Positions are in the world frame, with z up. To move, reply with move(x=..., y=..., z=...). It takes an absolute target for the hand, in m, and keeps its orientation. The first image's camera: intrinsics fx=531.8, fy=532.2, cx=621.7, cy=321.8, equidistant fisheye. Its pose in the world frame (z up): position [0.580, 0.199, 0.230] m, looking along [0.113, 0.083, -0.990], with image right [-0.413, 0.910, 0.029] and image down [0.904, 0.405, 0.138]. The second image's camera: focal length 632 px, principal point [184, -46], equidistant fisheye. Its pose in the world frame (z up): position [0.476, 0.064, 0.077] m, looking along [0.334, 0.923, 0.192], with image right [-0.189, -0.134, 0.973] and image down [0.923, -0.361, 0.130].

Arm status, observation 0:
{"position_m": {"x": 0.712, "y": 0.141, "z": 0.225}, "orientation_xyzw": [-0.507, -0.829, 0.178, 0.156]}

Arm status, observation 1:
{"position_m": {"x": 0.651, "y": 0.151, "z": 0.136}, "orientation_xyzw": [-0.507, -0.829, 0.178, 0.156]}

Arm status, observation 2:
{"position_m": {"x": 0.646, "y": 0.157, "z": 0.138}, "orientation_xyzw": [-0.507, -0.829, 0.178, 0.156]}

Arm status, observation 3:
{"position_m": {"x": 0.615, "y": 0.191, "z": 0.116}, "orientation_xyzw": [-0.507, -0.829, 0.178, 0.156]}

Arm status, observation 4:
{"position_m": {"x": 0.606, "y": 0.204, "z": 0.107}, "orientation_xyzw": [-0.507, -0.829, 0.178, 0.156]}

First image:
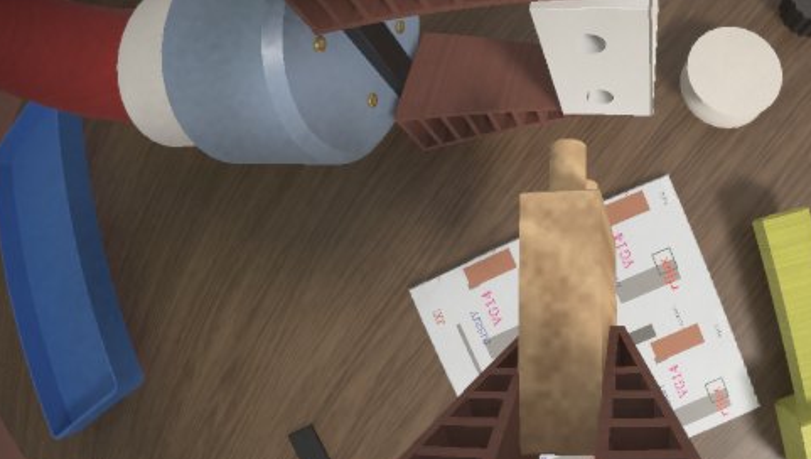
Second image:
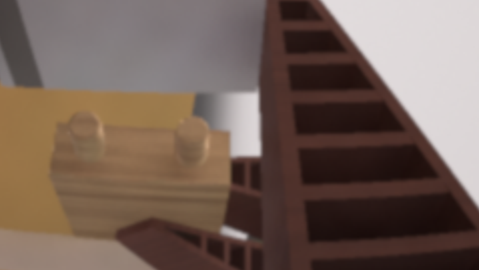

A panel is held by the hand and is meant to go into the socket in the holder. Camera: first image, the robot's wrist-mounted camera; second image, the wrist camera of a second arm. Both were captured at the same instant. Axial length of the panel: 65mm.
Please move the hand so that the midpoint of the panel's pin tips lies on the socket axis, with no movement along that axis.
move(x=0.605, y=0.206, z=0.107)
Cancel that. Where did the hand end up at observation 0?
{"x": 0.712, "y": 0.141, "z": 0.225}
